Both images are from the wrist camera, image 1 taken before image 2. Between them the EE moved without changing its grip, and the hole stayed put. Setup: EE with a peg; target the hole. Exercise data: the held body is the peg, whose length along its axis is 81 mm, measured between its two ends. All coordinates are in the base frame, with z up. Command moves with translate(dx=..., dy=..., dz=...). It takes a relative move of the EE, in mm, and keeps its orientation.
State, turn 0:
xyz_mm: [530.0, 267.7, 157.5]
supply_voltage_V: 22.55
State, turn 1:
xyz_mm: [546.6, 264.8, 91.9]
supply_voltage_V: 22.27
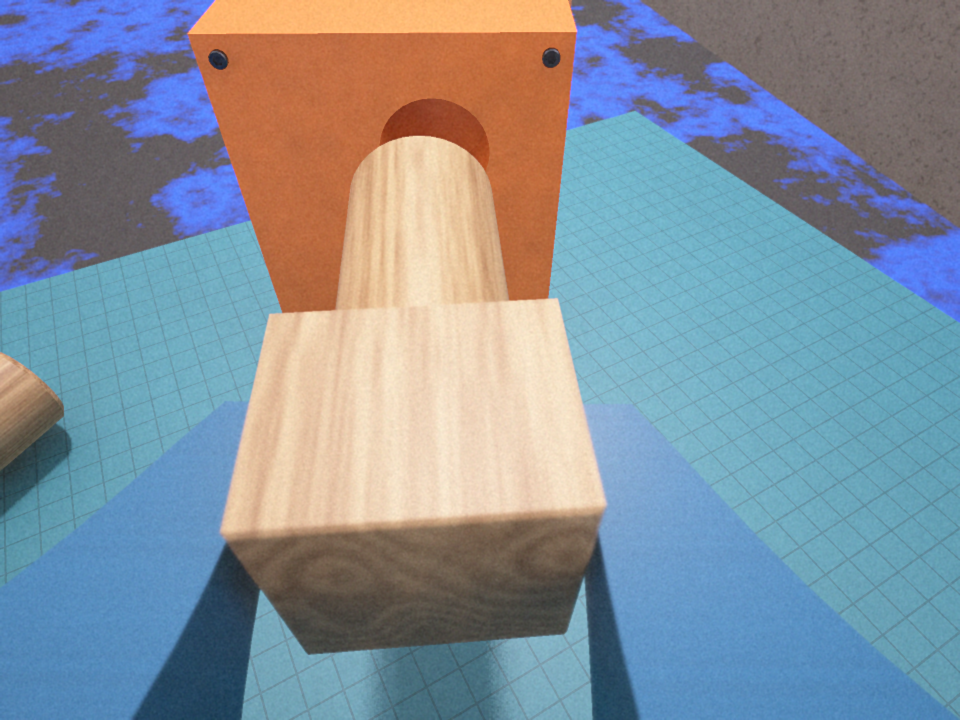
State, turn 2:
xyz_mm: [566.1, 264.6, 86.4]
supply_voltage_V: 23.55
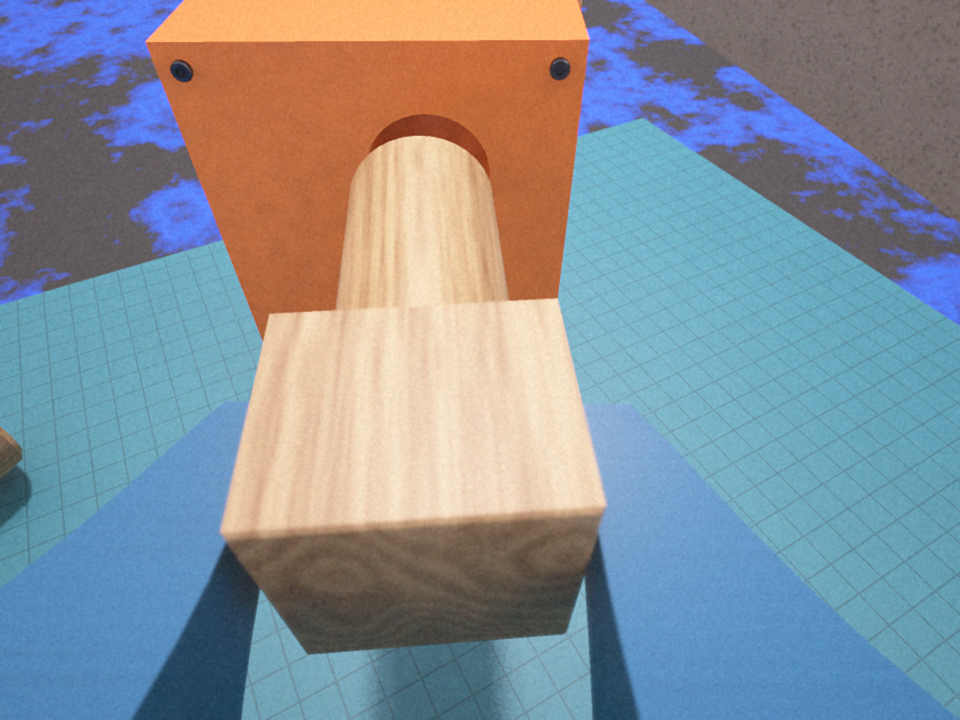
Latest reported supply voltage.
23.55 V
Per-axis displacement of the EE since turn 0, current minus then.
[36.1, -3.1, -71.1]
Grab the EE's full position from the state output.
[566.1, 264.6, 86.4]
